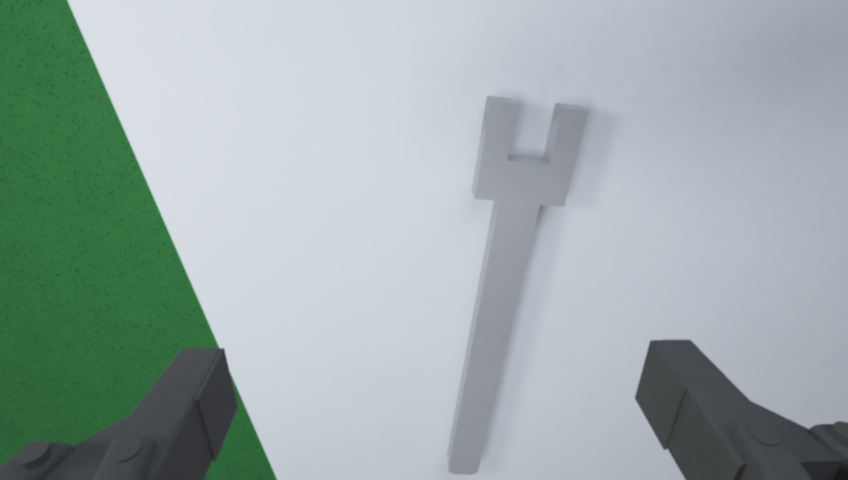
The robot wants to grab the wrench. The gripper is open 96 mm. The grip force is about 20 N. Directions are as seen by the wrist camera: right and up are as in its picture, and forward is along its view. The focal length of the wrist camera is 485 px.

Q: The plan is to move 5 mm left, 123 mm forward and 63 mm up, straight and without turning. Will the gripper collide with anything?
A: No
